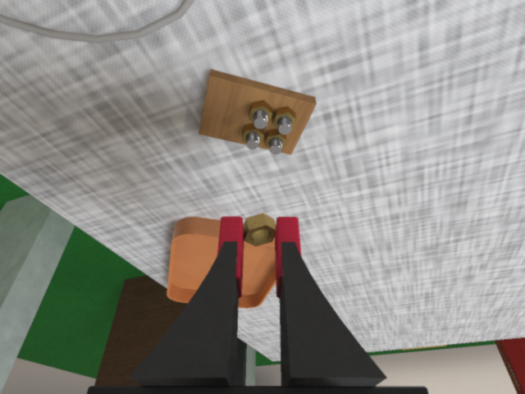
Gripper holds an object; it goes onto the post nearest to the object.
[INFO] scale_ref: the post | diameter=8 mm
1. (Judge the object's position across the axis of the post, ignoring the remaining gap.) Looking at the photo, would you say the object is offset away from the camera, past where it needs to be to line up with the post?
No
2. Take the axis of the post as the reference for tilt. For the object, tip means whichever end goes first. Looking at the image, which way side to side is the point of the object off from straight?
Left
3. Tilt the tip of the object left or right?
Right
